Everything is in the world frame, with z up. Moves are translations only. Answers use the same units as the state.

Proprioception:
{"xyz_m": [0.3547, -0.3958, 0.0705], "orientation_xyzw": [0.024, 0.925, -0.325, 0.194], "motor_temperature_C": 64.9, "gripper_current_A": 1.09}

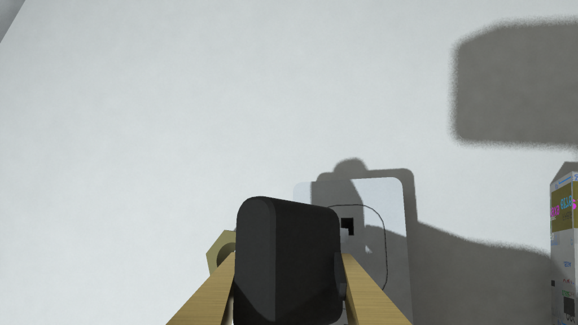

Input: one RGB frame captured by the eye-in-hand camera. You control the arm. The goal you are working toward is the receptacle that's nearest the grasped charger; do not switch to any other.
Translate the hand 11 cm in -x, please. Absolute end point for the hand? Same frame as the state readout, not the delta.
[0.2447, -0.3958, 0.0705]
